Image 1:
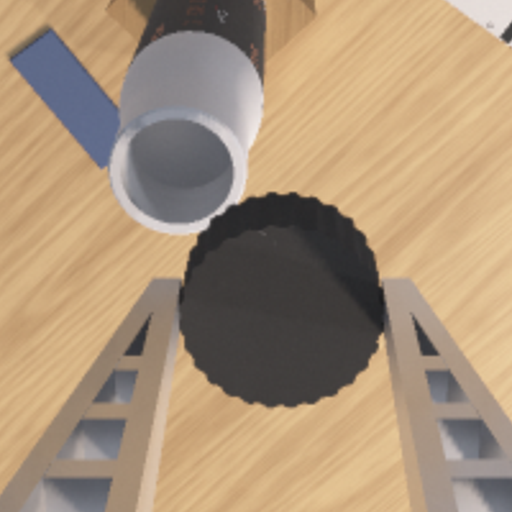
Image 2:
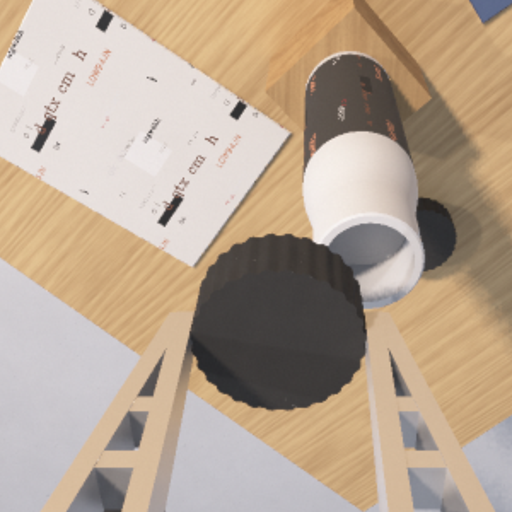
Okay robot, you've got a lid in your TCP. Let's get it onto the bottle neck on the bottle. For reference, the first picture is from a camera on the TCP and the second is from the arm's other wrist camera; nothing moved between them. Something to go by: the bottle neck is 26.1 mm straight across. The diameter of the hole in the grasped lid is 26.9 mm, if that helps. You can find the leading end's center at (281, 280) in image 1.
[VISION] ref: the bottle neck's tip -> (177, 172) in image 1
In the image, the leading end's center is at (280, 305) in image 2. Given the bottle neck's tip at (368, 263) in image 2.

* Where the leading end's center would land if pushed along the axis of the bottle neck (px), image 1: (280, 209)
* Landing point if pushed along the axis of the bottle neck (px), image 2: (284, 234)
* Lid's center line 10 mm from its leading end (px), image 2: (279, 335)
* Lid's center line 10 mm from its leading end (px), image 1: (281, 310)
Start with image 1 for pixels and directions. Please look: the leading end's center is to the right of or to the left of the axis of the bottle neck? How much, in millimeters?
Right, 20.1 mm
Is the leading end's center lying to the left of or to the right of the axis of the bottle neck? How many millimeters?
Right, 20.1 mm
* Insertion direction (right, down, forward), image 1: [-0.01, -0.32, 0.95]
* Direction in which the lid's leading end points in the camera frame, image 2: [0.00, -0.56, 0.83]
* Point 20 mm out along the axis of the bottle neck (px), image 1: (167, 216)
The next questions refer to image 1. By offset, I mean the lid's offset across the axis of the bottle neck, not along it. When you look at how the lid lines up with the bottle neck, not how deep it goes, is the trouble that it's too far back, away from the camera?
Yes
